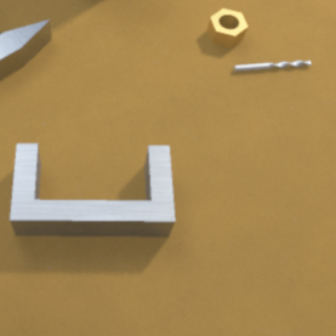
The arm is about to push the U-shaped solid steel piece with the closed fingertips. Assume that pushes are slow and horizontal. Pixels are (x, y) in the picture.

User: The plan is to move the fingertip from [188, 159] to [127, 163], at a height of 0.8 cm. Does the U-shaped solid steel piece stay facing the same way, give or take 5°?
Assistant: No.
